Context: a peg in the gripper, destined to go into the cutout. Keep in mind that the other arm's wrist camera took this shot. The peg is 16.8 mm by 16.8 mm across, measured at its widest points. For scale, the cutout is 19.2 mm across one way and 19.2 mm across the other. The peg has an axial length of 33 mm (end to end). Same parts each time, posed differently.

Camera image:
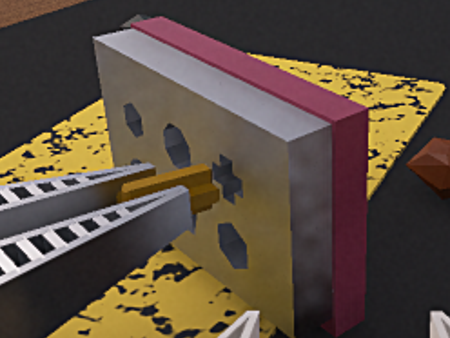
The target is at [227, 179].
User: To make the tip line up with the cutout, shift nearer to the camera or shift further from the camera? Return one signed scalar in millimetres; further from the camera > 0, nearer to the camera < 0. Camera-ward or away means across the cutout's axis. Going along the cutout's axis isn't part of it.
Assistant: -5
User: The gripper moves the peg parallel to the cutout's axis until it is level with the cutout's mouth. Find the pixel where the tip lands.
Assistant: [220, 181]
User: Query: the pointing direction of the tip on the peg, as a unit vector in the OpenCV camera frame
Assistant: [0.78, -0.23, 0.58]

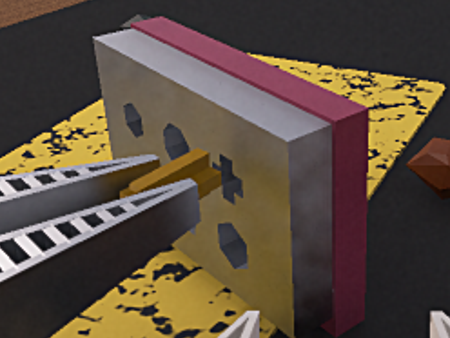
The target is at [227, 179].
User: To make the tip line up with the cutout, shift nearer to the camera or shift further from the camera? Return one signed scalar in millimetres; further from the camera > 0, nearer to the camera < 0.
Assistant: 4
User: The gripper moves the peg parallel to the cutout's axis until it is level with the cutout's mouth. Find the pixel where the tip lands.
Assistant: [225, 161]
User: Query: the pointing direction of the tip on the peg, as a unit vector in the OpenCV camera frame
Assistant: [0.56, -0.38, 0.73]

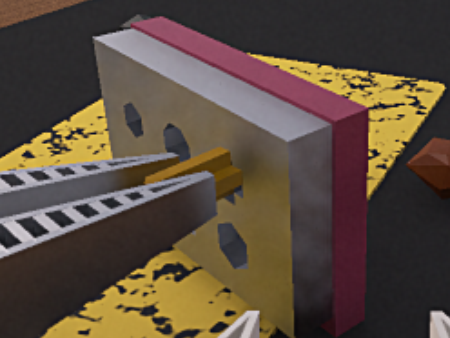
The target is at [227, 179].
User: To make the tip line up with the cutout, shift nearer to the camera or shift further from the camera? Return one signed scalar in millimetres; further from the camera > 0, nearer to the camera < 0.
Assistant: 10
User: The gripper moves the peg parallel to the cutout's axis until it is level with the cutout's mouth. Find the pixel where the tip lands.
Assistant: [236, 166]
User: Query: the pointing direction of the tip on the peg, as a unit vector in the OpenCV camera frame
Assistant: [0.67, -0.34, 0.66]

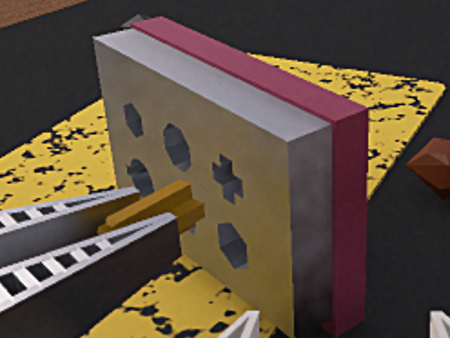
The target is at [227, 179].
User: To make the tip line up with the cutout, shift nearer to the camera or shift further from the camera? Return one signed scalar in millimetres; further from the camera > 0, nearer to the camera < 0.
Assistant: 5
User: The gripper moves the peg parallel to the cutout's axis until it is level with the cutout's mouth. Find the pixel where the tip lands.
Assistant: [235, 182]
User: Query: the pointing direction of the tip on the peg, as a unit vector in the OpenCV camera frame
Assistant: [0.58, -0.37, 0.73]

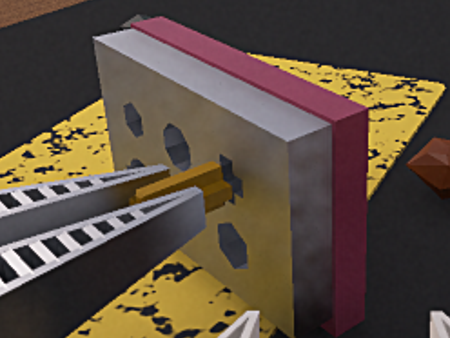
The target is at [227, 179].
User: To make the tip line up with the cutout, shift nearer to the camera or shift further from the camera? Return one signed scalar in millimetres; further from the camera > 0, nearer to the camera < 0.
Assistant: 0
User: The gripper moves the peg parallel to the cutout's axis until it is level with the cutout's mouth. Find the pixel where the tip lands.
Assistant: [227, 179]
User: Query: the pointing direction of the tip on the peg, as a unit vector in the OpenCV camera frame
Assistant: [0.72, -0.32, 0.62]

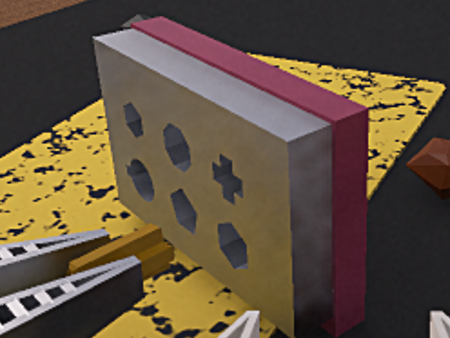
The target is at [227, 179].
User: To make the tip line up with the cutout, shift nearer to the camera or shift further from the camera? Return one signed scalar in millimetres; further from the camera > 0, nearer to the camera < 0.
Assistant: -9
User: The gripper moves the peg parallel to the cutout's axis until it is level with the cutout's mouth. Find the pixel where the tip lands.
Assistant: [229, 214]
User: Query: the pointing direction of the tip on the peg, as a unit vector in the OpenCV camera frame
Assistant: [0.70, -0.37, 0.61]

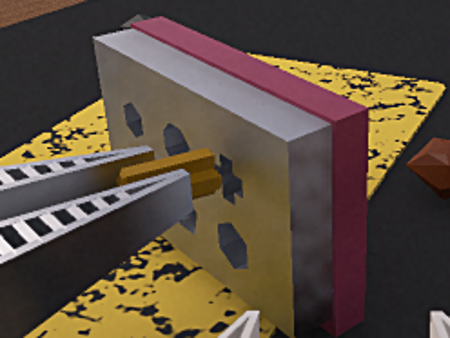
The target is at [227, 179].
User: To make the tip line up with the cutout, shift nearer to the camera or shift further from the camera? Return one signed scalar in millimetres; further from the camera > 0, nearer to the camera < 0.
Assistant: 3
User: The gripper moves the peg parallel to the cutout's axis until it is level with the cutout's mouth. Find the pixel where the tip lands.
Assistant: [226, 165]
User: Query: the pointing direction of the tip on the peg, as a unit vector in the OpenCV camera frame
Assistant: [0.85, -0.24, 0.48]

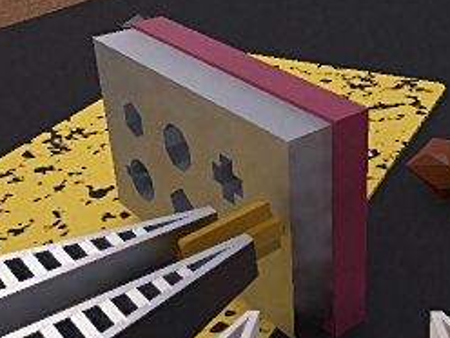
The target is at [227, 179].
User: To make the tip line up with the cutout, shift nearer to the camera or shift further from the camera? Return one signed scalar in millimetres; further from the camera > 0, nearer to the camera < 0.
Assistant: 26
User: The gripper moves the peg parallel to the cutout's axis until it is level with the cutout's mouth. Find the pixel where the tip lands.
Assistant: [282, 217]
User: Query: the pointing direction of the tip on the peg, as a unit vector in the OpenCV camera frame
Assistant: [0.74, -0.37, 0.55]
